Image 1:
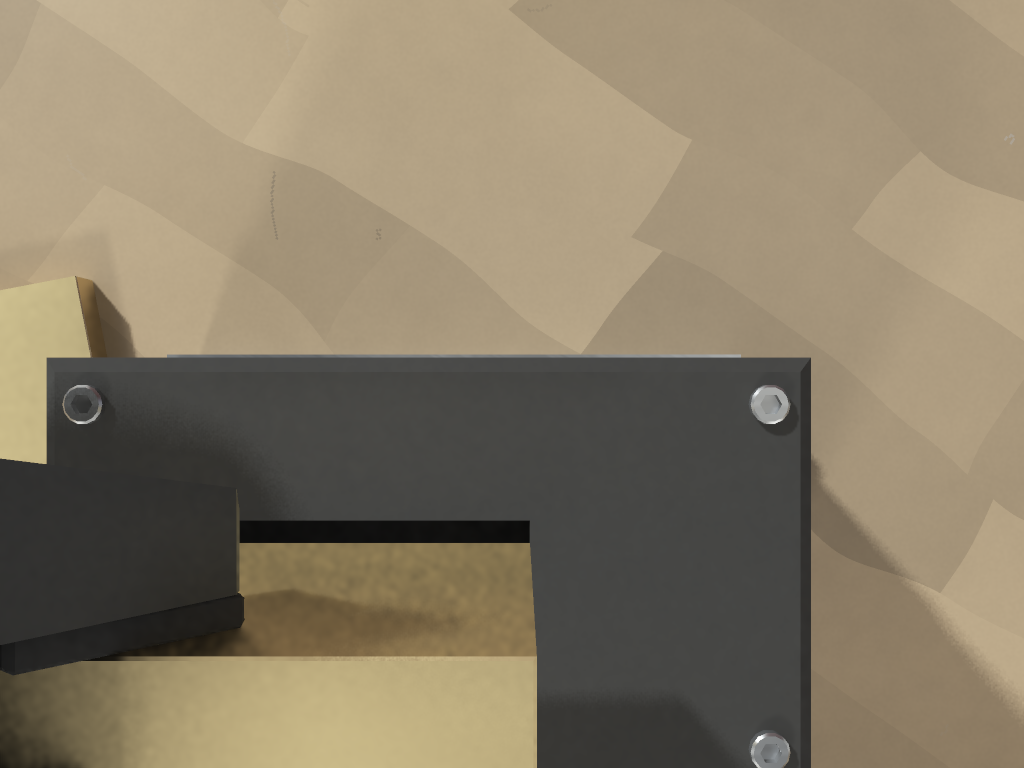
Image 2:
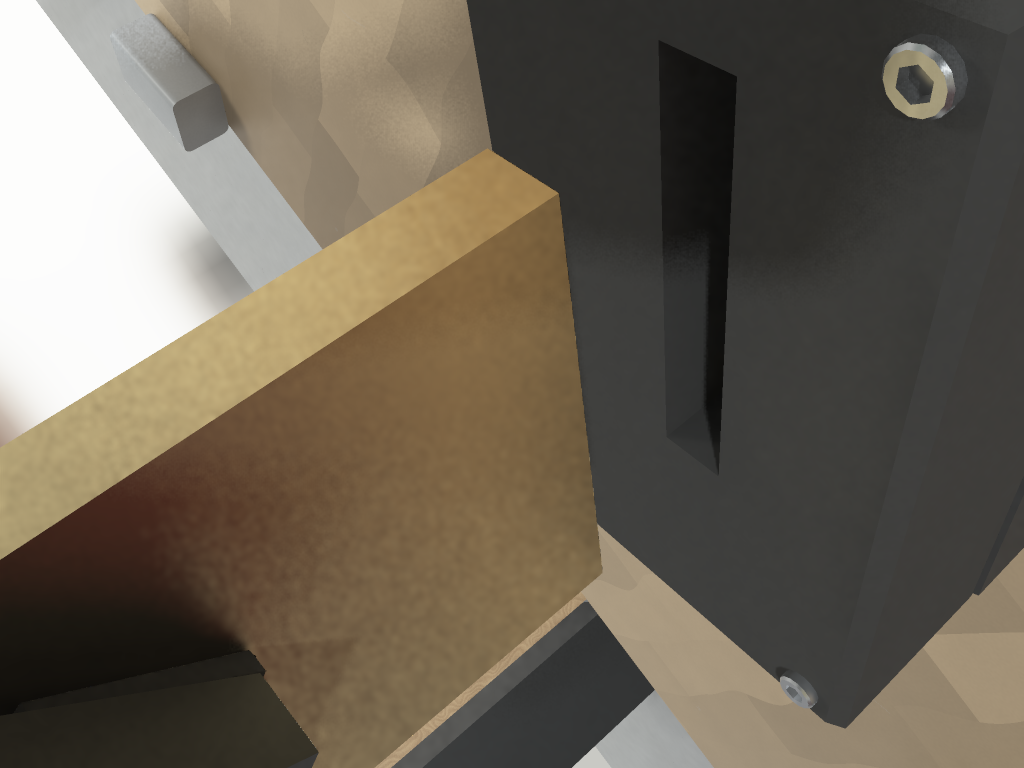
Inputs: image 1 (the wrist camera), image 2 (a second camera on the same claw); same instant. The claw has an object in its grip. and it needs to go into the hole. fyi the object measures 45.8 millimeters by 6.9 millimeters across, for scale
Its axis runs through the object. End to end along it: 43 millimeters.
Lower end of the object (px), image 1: x=303, y=577
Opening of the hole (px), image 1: x=332, y=551
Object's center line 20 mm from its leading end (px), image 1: x=251, y=623
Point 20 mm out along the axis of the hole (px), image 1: x=294, y=585
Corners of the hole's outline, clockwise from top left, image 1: x=135, y=520, x=530, y=520, x=530, y=582, x=135, y=582
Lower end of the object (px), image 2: x=557, y=399
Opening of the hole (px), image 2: x=693, y=296
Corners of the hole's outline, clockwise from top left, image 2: x=658, y=39, x=737, y=76, x=718, y=476, x=666, y=436
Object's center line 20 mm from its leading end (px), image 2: x=355, y=551
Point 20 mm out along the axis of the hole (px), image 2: x=518, y=429
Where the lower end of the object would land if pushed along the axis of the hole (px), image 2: x=693, y=296
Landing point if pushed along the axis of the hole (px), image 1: x=332, y=551

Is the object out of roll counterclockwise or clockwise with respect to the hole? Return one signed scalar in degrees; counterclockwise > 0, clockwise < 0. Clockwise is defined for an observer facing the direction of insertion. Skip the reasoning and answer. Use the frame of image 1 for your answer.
0

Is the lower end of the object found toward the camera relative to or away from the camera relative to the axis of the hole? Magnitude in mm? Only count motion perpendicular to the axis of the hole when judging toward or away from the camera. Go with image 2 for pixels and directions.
0.0 mm
